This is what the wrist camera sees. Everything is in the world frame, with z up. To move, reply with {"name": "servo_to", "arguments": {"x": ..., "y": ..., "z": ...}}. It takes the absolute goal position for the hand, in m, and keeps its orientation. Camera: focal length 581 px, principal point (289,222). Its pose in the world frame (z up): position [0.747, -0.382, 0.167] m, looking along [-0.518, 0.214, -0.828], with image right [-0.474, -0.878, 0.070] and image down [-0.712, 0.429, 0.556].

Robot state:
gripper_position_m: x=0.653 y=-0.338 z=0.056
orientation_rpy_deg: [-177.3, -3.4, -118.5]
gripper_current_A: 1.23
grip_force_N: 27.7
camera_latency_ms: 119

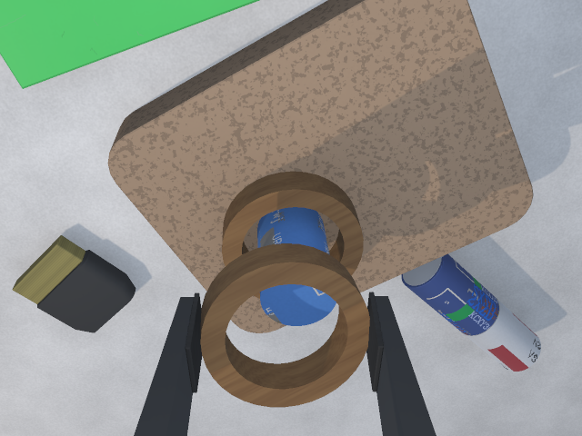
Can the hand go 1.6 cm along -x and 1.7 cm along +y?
{"name": "servo_to", "arguments": {"x": 0.637, "y": -0.321, "z": 0.056}}
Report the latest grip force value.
27.7 N
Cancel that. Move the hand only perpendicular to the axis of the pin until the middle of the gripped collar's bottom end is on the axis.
{"name": "servo_to", "arguments": {"x": 0.653, "y": -0.343, "z": 0.056}}
